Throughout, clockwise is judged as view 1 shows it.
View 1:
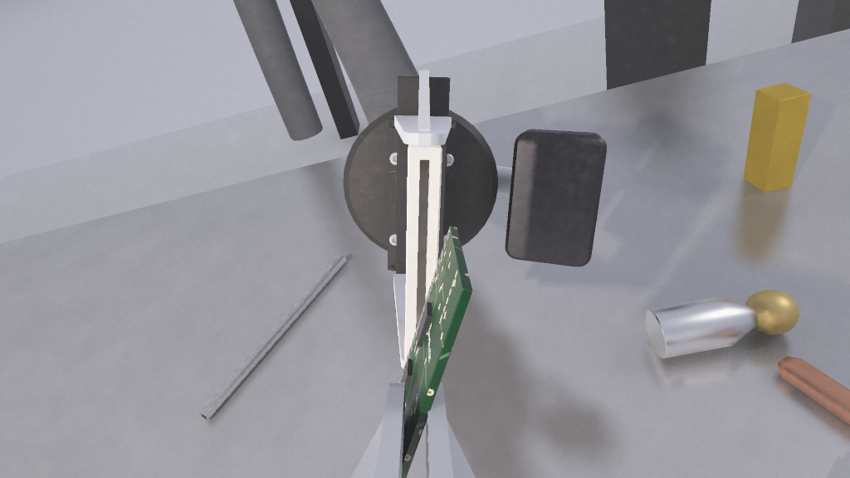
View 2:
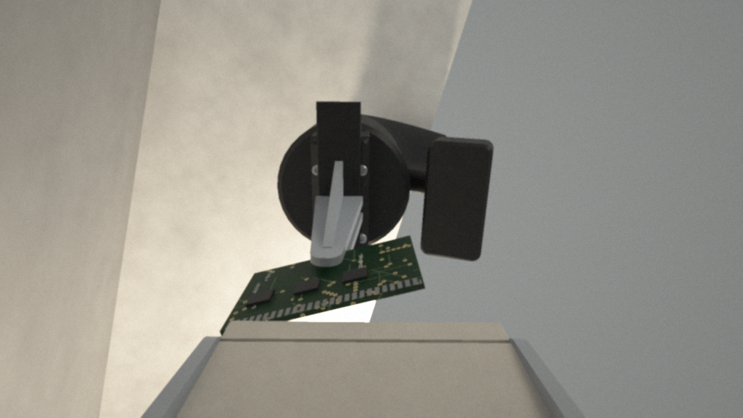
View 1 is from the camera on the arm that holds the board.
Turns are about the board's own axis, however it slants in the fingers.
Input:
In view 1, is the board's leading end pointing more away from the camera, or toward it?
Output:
away
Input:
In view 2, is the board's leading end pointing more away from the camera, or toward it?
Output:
toward
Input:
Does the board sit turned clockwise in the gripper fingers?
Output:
yes
